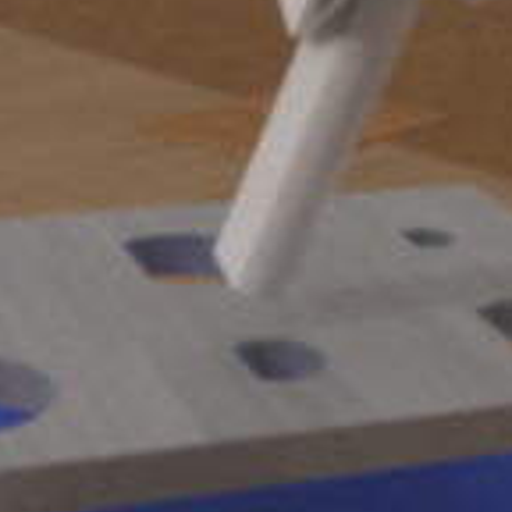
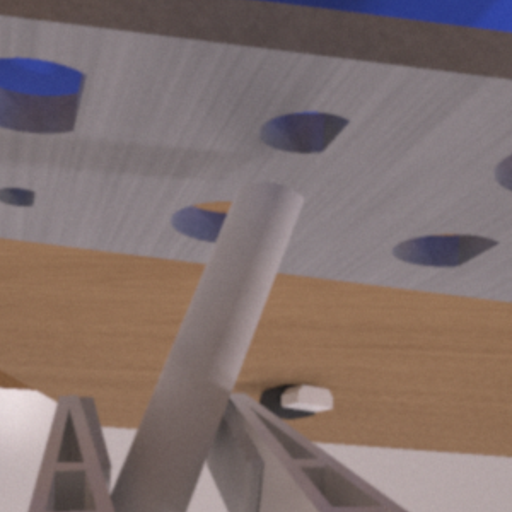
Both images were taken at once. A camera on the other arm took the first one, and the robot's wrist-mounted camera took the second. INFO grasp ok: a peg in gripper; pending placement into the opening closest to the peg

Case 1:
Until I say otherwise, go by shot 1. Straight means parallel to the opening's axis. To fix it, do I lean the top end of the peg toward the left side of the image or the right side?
Left side

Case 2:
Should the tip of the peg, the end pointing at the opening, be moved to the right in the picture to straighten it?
Yes

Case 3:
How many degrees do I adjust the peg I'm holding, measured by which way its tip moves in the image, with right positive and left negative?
21°

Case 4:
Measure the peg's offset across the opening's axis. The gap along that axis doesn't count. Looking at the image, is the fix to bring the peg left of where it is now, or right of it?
The fix is to bring it right.

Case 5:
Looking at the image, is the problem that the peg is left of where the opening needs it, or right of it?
It's left of it.

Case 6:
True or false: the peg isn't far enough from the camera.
False

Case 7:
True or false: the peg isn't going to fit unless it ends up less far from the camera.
True

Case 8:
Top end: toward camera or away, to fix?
away

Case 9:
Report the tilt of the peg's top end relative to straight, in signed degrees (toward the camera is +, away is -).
+4°

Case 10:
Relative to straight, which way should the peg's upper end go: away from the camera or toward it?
Its upper end should go away from the camera.
